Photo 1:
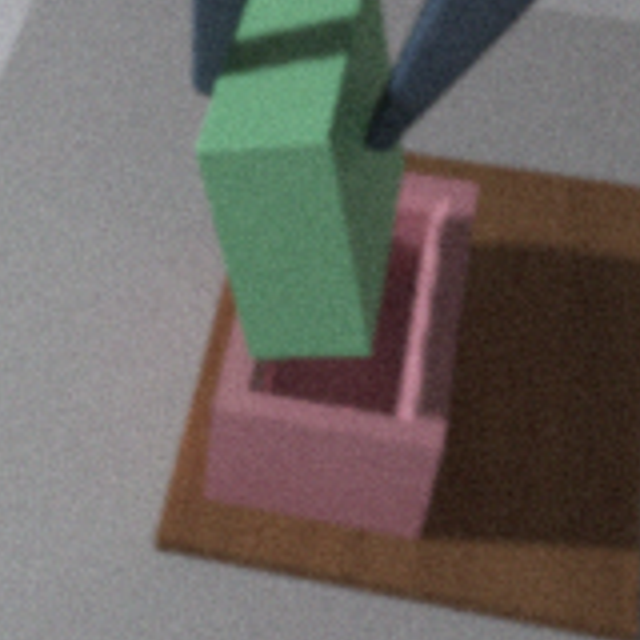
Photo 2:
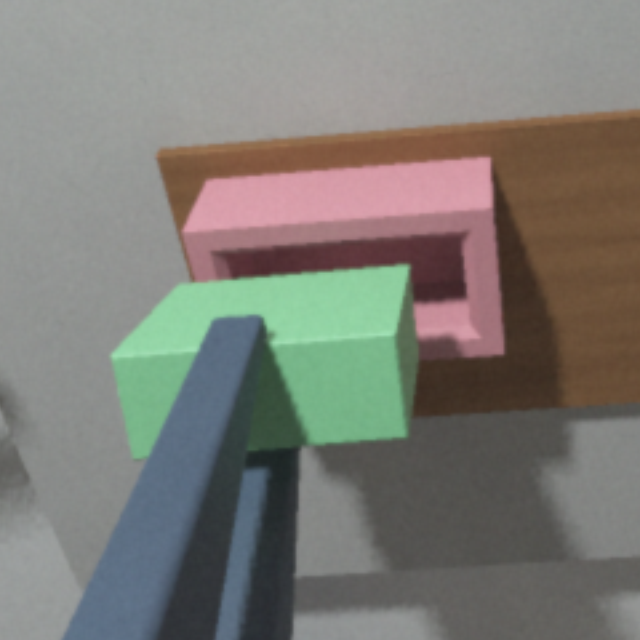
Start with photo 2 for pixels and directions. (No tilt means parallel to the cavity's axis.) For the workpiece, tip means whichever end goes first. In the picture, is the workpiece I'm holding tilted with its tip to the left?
No
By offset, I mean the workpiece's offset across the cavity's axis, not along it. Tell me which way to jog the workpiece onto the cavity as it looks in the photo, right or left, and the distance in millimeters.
Right, 8.0 millimeters
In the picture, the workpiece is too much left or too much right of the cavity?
Too much left
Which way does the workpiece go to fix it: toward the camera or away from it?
Away from the camera, 1.2 mm.
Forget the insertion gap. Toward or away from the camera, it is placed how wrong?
Too much toward the camera
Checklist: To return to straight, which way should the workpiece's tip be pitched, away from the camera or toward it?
The tip should be pitched 15° toward the camera.
